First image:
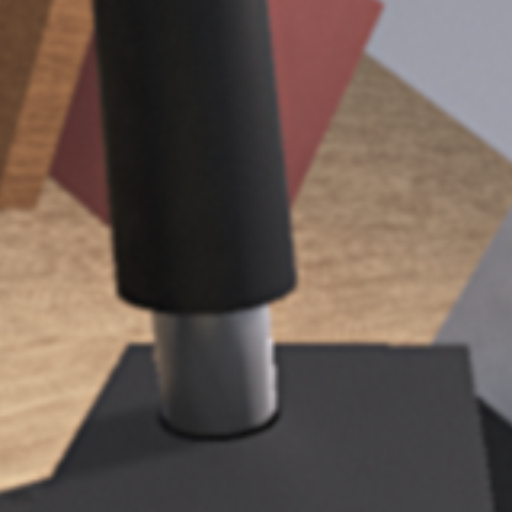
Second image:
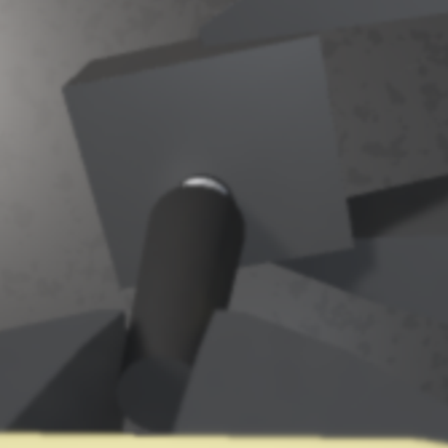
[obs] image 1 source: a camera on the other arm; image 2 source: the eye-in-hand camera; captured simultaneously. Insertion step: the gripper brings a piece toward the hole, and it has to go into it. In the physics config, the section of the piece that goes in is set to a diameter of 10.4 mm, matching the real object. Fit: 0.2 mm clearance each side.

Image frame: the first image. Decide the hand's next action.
It's lined up and straight, so push it straight in.

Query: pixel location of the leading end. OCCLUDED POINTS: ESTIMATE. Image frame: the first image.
[219, 412]

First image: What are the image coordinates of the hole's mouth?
[219, 414]

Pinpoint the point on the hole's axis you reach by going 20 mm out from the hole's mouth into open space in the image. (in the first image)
[197, 191]

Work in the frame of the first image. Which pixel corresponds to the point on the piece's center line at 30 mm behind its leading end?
[185, 54]

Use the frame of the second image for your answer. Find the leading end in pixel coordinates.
[201, 206]

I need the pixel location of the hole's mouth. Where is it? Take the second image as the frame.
[202, 206]

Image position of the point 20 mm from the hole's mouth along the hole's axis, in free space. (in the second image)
[194, 248]

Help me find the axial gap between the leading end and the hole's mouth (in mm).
0 mm

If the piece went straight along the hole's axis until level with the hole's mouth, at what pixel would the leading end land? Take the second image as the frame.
[201, 206]

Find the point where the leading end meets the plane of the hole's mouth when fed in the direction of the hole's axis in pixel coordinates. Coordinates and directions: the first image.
[219, 413]
